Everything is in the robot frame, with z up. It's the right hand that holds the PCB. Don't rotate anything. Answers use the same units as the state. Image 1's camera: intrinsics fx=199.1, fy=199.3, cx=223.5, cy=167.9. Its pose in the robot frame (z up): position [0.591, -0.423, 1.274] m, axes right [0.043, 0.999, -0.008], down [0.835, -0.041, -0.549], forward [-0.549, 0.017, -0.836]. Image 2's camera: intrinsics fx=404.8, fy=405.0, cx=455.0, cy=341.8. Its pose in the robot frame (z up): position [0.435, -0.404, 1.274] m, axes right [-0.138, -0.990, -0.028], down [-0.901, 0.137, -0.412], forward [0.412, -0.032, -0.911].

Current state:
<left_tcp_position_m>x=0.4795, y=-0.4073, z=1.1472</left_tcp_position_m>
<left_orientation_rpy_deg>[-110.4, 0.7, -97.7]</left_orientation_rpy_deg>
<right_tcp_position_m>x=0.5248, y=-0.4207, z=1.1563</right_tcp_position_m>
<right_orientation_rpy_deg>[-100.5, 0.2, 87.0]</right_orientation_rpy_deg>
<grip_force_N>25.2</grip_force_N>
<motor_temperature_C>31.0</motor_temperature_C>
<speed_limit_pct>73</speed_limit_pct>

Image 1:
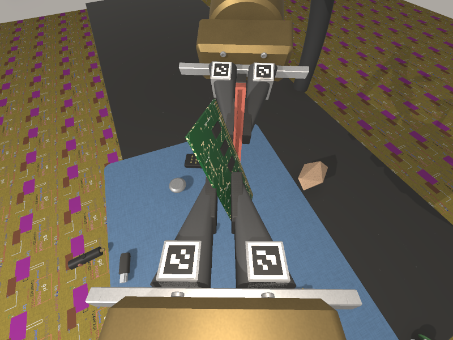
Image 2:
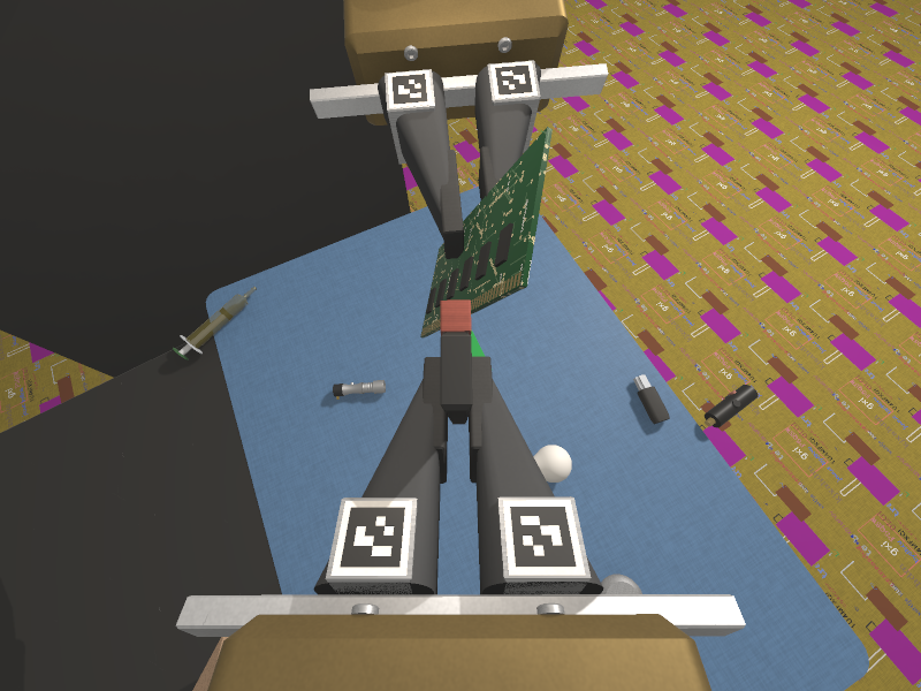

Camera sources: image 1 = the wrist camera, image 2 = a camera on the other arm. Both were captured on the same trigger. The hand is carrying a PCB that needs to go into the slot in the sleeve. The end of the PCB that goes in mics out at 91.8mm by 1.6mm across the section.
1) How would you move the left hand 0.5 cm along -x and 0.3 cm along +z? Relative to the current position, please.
x=-0.0050, y=0.0000, z=0.0030
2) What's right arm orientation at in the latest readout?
[-100.5, 0.2, 87.0]
